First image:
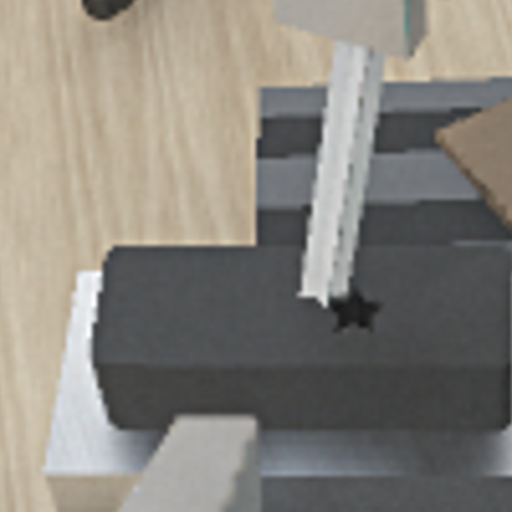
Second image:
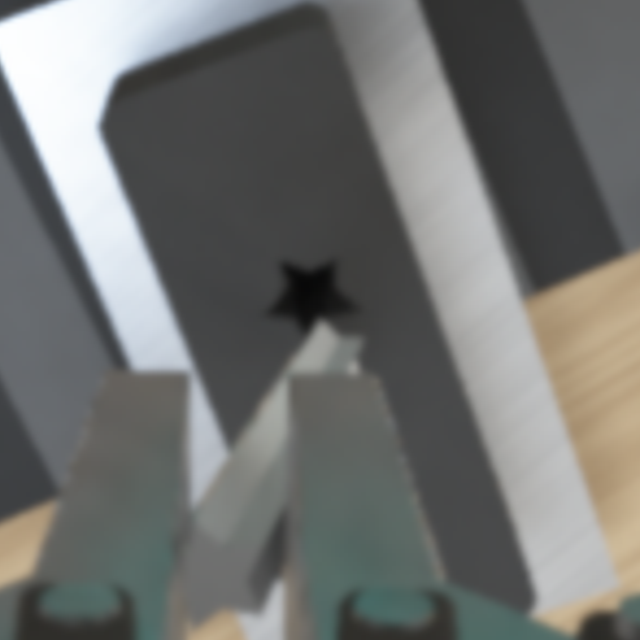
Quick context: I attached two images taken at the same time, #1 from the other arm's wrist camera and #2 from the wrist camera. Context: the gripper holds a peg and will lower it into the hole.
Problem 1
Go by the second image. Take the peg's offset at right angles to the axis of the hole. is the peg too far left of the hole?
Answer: no
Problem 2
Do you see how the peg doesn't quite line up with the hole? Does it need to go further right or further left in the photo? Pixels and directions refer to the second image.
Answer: It needs to go further left.
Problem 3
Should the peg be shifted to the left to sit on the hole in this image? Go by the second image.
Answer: Yes
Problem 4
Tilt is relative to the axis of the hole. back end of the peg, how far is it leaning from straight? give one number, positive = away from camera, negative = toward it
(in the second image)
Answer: -8°
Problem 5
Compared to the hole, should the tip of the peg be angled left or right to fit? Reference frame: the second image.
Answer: Left.
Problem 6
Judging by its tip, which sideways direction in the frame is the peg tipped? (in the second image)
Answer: Right
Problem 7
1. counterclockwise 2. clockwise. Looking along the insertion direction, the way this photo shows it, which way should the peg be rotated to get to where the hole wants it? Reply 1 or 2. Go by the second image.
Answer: 1
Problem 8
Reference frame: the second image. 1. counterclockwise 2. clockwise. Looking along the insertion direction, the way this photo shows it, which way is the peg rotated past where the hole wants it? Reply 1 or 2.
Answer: 2
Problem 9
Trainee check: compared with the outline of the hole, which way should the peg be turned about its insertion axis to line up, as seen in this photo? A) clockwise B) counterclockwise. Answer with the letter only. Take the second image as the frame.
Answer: B
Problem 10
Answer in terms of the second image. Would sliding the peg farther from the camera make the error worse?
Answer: Yes
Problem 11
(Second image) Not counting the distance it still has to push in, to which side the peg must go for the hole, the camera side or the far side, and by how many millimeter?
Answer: To the camera side, 5.5 mm.
